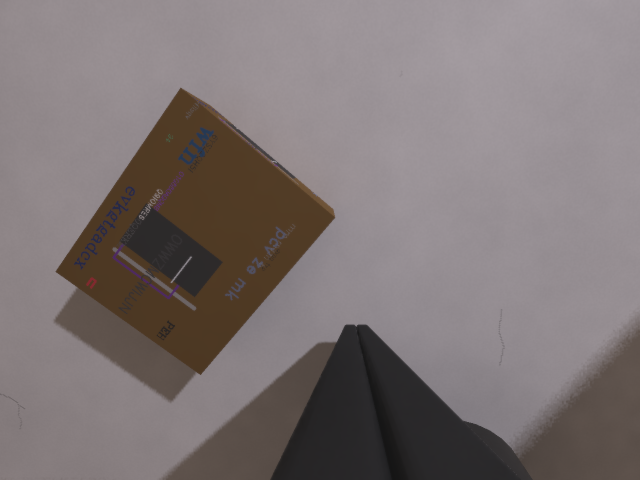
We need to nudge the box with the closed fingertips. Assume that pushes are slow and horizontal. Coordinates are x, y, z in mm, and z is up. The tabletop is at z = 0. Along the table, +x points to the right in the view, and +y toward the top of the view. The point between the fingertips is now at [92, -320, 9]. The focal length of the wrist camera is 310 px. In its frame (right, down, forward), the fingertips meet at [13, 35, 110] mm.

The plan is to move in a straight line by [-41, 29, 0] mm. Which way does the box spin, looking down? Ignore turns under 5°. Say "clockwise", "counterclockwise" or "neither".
neither

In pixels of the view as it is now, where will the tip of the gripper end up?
[237, 258]

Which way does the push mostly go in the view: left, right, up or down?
left

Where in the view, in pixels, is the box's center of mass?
[205, 237]

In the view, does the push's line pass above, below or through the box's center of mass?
Through it

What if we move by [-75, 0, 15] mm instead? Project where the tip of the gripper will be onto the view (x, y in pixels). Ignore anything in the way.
[118, 362]
